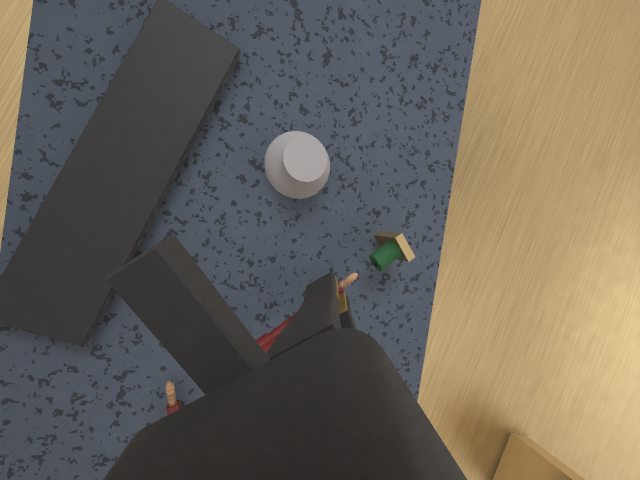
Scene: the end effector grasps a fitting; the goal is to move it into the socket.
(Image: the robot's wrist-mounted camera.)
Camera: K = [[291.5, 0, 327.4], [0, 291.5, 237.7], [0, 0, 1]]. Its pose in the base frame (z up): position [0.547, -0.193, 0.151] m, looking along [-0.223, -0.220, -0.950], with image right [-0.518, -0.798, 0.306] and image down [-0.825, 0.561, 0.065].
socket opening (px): (375, 263)
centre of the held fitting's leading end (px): (357, 273)
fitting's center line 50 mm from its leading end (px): (274, 336)
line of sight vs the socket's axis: 72.8 degrees
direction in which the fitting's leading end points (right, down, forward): [0.80, -0.56, 0.22]
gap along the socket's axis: 11.1 mm
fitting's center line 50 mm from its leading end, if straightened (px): (274, 336)
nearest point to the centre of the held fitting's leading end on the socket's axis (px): (358, 276)
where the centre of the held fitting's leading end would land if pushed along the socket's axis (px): (373, 261)
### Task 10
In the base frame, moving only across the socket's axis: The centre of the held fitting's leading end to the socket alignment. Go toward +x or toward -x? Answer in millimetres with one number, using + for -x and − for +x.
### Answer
+1.4
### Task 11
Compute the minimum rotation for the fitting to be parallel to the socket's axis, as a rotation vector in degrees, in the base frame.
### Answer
[0, 0, 0]
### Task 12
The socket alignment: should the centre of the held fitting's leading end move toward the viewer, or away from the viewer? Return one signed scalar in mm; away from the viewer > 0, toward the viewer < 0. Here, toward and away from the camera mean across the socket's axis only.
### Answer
+0.5
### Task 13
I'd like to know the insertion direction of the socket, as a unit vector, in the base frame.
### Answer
[0.00, -1.00, 0.00]
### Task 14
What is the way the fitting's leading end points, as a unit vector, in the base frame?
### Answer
[0.00, -1.00, 0.00]
